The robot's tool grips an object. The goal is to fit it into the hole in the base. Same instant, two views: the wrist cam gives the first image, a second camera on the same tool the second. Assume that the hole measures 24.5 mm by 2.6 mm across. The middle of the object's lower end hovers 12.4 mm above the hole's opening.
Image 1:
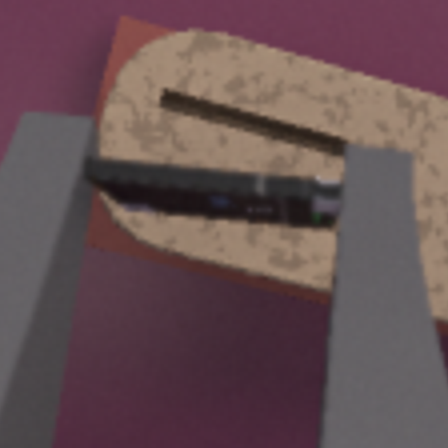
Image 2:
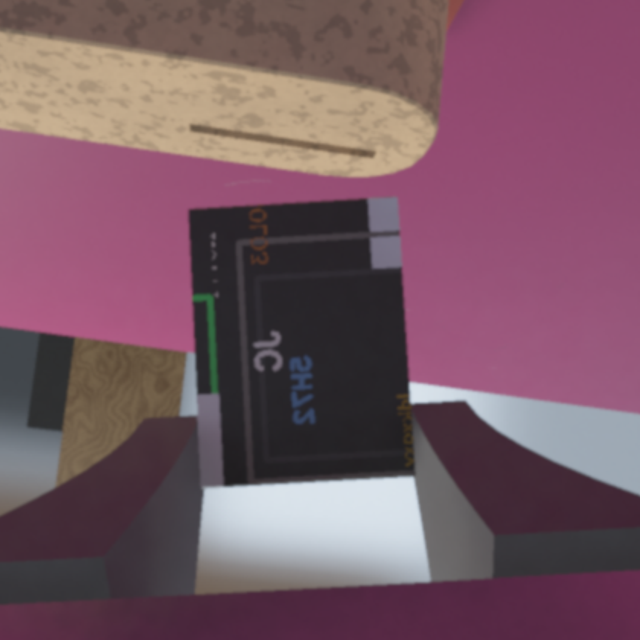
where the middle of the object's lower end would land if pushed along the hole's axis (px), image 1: [222, 215]
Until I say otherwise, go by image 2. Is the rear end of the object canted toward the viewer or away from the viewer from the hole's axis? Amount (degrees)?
away, 2°
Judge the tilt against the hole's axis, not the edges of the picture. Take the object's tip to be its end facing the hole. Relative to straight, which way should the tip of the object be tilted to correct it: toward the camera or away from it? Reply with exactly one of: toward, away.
away
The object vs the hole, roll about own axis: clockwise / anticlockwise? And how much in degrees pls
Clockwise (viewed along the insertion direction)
anticlockwise, 8°
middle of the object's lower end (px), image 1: [232, 212]
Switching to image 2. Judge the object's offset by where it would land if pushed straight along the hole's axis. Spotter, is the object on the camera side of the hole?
Yes
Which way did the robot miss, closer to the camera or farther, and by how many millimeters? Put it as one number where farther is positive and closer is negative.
-12.2 mm
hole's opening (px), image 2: [283, 141]
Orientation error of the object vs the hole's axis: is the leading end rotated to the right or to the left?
left
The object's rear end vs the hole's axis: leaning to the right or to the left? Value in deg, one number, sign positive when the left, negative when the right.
-9
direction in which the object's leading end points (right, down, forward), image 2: [-0.06, -1.00, 0.08]
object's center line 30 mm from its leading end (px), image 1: [215, 181]
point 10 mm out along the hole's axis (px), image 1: [265, 116]
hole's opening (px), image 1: [255, 123]
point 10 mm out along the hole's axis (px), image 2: [275, 215]
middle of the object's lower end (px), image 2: [292, 204]
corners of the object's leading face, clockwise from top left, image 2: [187, 208], [397, 195], [396, 200], [190, 213]
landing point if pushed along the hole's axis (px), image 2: [303, 102]
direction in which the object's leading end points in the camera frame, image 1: [-0.11, 0.11, 0.99]
